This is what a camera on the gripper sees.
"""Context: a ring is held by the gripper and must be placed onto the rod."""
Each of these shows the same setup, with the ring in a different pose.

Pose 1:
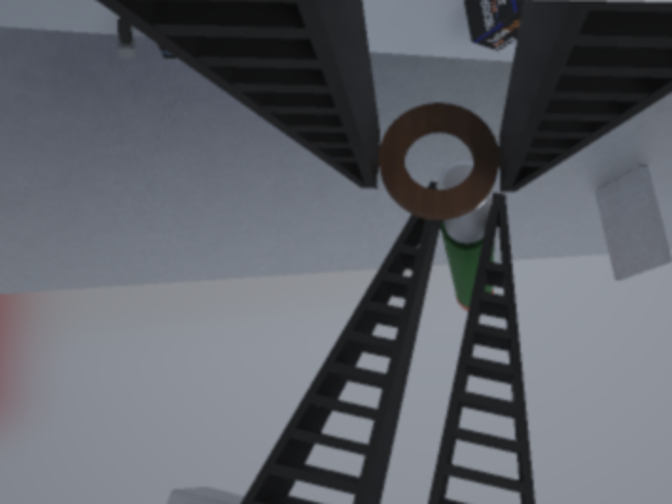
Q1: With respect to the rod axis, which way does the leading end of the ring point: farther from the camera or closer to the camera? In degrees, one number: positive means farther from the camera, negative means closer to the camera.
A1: +0.6
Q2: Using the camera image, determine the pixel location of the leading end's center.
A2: (439, 164)
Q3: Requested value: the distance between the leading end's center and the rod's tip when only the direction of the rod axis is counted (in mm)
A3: 17.2 mm

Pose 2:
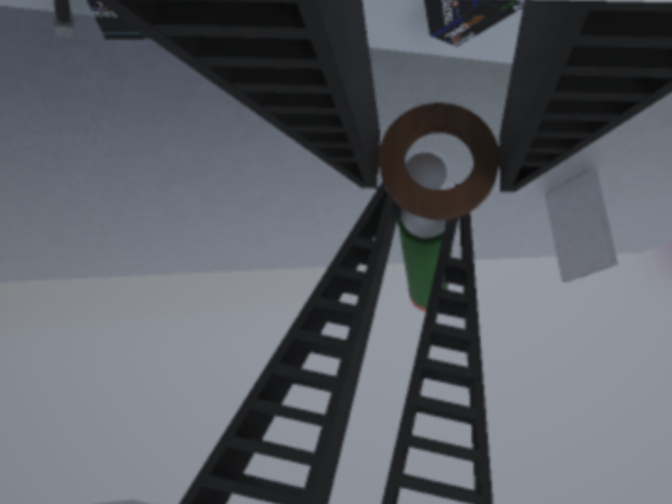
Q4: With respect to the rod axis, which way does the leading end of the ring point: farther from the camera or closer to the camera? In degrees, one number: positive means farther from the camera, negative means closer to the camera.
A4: 0.0
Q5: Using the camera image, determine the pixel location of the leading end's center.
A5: (439, 164)
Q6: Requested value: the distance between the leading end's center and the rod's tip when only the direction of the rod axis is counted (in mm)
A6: 5.3 mm

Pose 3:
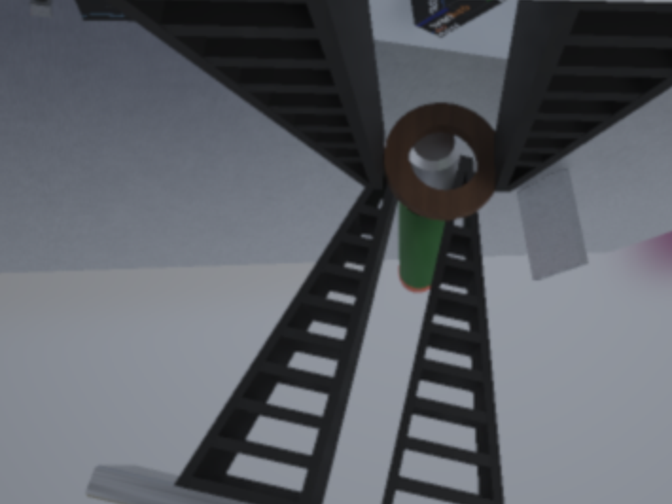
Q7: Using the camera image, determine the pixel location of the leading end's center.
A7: (442, 164)
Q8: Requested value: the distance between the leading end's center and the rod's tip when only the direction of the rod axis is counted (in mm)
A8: 4.1 mm

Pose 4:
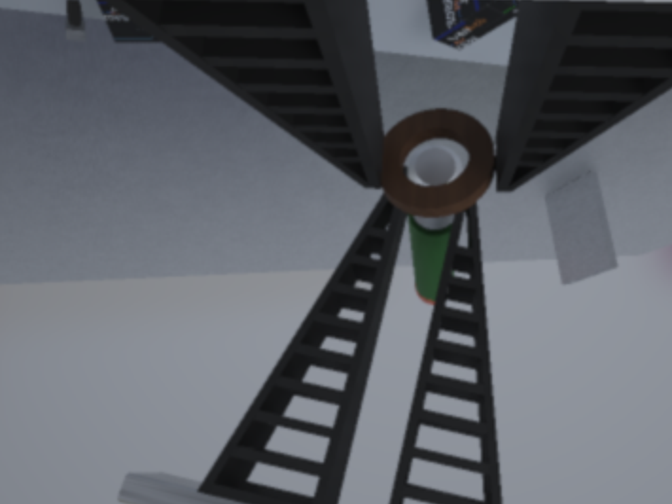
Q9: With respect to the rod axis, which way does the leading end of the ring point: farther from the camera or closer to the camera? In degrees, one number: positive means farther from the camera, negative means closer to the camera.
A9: -11.6
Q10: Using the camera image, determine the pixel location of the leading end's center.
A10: (437, 166)
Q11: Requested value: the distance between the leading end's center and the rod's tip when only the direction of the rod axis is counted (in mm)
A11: 15.0 mm

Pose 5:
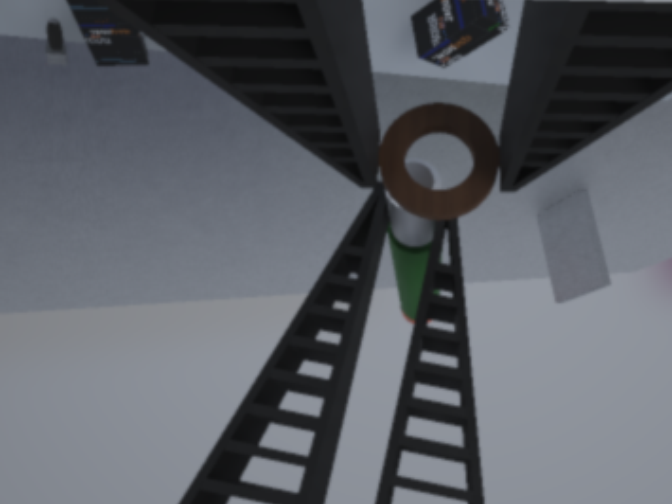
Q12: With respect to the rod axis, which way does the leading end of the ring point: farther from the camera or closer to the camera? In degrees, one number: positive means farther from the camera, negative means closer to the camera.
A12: +2.0
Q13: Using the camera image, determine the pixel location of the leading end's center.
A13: (439, 164)
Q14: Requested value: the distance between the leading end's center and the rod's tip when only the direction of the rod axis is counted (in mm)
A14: 11.6 mm

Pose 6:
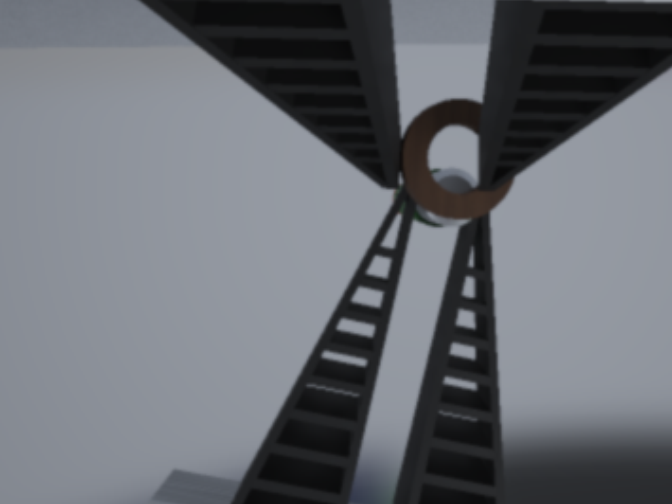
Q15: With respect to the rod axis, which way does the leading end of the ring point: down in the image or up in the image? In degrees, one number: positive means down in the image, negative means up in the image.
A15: -0.8
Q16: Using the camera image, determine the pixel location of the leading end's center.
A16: (455, 159)
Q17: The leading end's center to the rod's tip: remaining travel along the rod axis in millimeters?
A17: Unclear from nearly end-on: roughly 0 to 14 mm. A look from the side would help.

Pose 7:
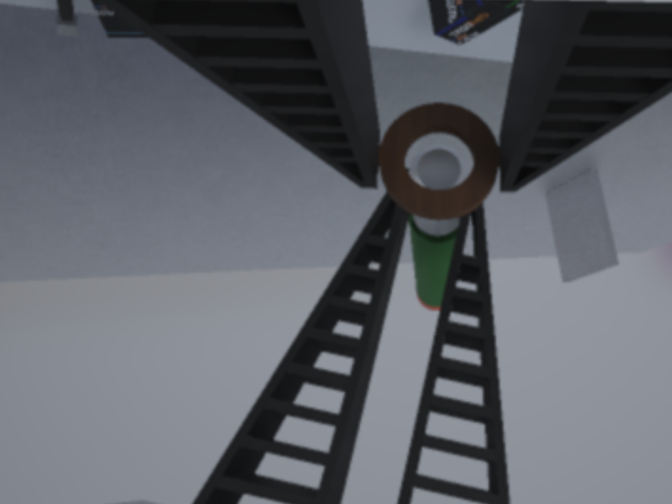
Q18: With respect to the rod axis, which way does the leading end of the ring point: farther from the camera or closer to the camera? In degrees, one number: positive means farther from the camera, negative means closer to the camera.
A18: 0.0
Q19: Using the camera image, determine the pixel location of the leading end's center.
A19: (439, 164)
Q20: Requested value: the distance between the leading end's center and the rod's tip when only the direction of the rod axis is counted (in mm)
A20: 3.2 mm

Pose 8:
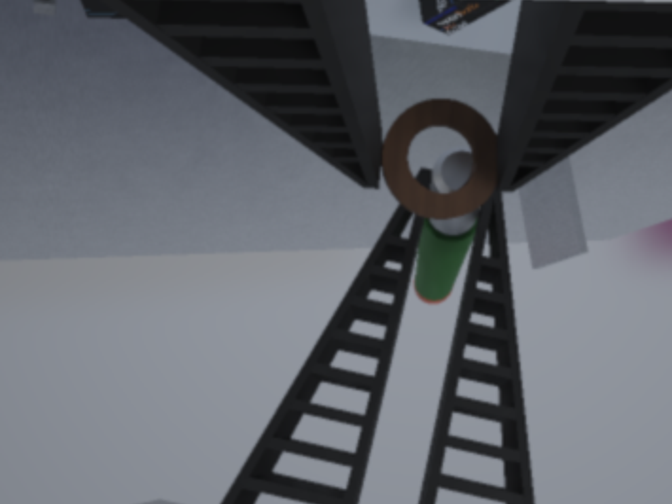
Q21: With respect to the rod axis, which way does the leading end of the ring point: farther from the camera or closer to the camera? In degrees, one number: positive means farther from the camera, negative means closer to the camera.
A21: +12.5
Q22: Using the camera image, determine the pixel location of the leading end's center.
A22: (439, 160)
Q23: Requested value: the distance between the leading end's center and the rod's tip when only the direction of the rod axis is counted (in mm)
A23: 3.8 mm
